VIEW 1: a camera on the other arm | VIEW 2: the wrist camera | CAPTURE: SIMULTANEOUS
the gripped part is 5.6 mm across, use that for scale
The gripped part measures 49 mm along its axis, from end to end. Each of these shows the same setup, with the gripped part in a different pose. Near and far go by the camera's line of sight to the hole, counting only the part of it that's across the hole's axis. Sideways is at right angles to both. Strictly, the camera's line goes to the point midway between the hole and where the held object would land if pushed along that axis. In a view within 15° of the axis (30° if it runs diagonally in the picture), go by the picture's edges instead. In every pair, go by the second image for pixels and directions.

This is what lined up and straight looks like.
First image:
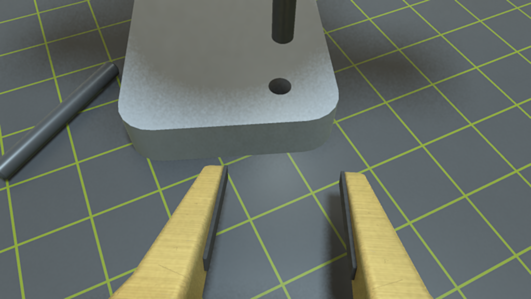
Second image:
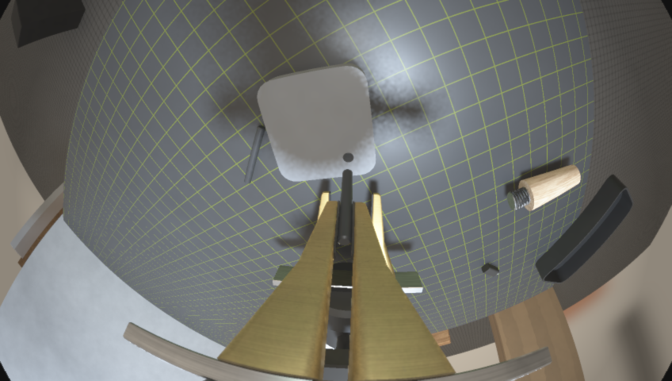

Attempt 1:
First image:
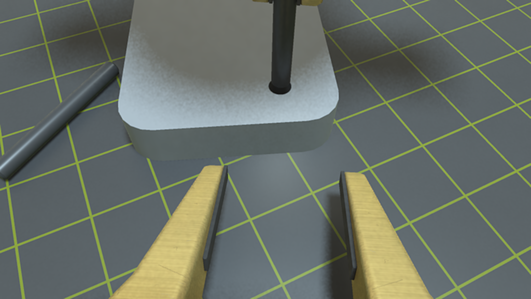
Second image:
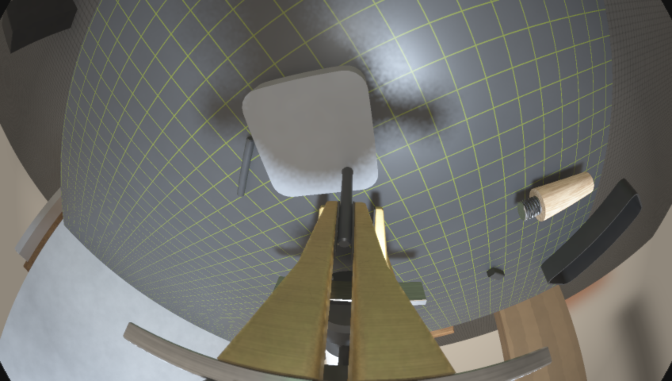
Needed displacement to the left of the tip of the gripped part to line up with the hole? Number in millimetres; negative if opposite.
0.1

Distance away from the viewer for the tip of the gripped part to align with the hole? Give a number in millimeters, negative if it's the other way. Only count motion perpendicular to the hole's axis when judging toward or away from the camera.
1.4

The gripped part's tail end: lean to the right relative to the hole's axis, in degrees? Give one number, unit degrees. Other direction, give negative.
0

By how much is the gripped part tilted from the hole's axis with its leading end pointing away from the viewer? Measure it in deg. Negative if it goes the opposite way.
0

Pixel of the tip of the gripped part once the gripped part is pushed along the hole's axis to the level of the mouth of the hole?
(347, 170)

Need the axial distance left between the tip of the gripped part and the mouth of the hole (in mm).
0.2 mm

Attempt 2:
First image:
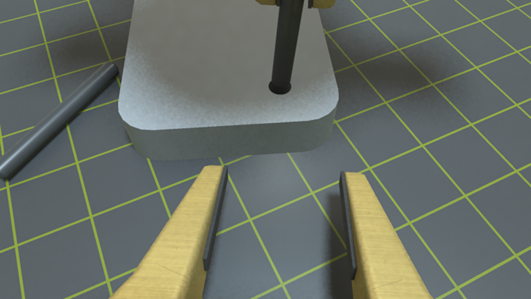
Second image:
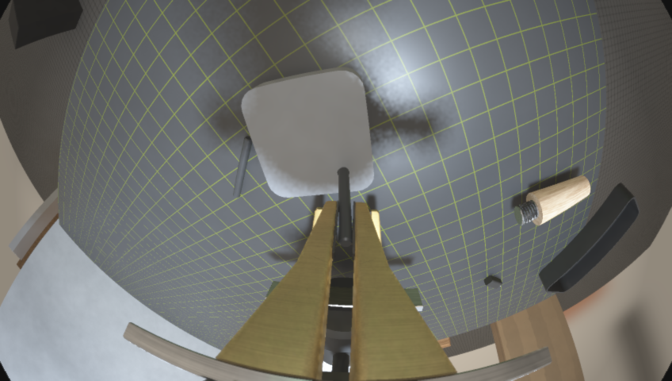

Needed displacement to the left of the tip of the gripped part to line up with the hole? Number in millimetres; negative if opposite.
0.1

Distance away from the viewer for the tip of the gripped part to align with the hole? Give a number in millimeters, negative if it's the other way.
1.7

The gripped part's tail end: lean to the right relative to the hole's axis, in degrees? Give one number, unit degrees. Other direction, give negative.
3

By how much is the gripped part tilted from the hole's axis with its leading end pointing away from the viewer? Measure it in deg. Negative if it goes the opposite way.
-3

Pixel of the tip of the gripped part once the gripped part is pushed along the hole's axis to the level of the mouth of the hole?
(343, 170)

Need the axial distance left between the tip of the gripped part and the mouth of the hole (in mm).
0.5 mm

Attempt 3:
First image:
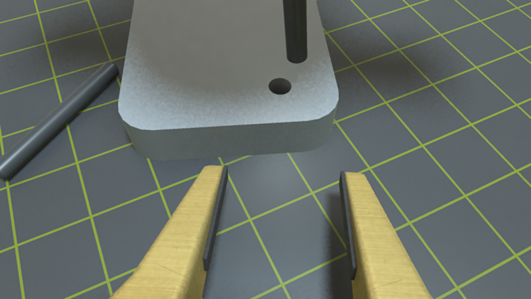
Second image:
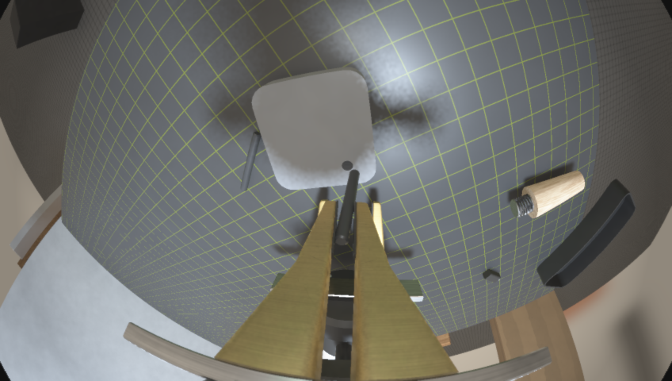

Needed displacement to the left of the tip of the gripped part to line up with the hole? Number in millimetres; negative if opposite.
4.2

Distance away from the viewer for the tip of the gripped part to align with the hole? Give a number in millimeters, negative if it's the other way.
1.3

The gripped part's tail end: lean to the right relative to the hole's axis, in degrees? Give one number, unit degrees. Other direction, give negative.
-6

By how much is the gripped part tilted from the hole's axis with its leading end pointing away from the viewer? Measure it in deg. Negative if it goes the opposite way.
0

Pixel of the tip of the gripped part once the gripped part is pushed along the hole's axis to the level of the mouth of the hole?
(354, 164)

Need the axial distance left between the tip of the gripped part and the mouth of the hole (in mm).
9.8 mm

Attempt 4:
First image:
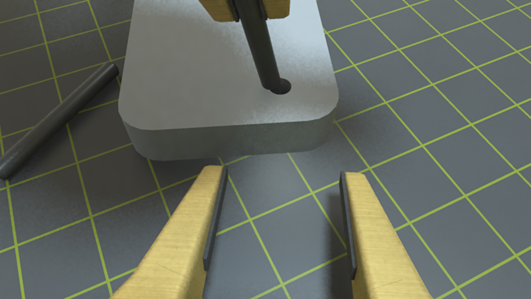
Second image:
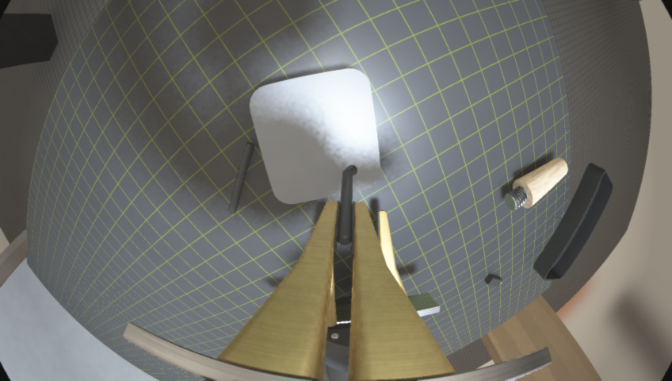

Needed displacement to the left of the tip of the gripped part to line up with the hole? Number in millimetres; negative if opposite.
-2.5

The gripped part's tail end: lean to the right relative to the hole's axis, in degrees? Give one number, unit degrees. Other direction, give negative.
-13

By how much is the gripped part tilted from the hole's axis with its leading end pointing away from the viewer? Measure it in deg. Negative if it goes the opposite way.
-7

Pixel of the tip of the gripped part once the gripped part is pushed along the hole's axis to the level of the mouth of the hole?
(347, 171)

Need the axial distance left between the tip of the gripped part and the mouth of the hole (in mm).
1.7 mm

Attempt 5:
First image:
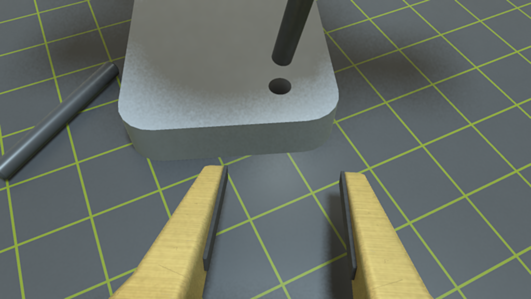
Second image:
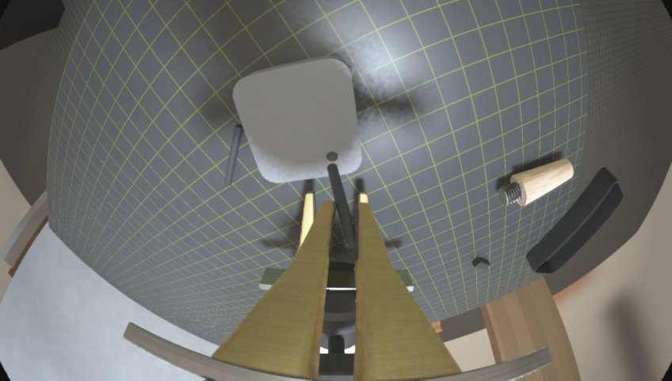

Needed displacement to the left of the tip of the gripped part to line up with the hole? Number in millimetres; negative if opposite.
0.0

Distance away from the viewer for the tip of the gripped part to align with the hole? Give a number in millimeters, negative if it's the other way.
0.0

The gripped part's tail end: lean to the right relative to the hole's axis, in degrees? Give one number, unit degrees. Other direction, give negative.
11

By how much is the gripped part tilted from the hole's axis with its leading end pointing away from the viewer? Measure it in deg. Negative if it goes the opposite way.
-6

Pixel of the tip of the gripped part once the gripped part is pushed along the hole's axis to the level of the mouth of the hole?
(332, 156)

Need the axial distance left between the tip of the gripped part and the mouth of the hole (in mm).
10.3 mm
